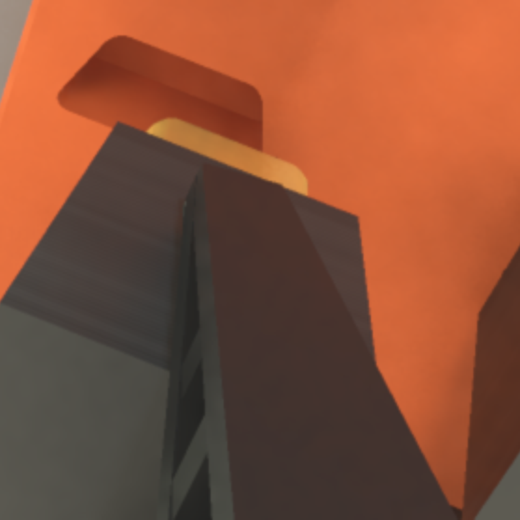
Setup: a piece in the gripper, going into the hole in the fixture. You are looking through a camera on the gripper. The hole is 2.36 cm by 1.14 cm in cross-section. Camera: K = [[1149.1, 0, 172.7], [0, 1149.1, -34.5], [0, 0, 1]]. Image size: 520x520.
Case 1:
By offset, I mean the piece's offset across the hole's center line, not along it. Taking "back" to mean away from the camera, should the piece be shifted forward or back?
forward
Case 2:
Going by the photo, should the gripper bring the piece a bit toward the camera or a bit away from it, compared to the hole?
A bit toward the camera, 4.6 mm.
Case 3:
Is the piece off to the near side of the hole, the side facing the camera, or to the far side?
far
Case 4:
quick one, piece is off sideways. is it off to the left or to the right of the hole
to the right
